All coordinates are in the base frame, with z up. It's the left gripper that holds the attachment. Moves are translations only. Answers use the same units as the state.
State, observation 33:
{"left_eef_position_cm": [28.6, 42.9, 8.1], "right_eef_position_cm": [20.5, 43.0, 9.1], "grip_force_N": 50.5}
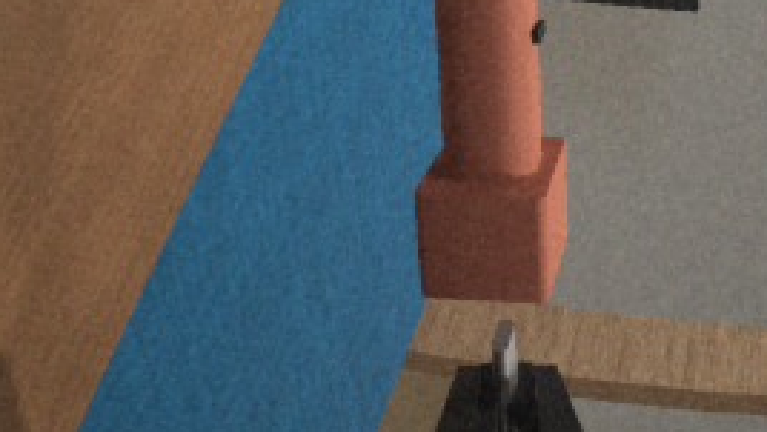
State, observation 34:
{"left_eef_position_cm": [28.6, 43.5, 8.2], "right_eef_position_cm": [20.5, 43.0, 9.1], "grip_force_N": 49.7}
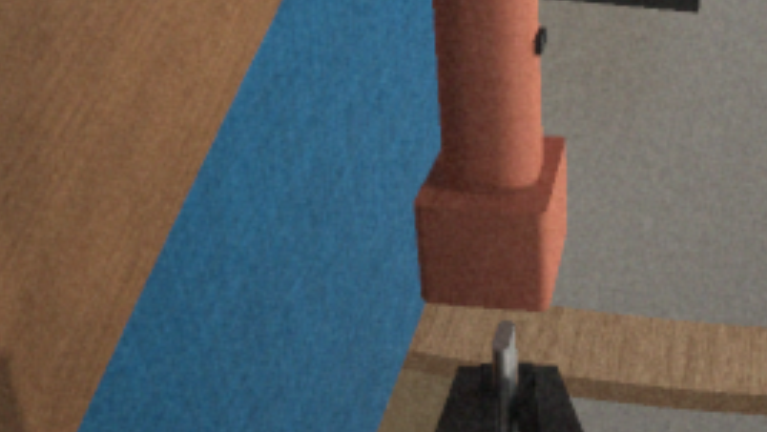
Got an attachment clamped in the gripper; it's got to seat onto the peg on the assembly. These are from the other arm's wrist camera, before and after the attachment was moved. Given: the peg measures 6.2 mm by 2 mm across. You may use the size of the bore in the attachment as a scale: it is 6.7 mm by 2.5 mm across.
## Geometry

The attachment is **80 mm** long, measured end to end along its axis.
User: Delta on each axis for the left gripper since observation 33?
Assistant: [0.0, 0.6, 0.1]
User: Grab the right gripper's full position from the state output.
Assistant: [20.5, 43.0, 9.1]
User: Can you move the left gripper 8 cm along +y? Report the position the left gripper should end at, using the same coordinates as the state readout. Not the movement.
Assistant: [28.6, 51.5, 8.2]
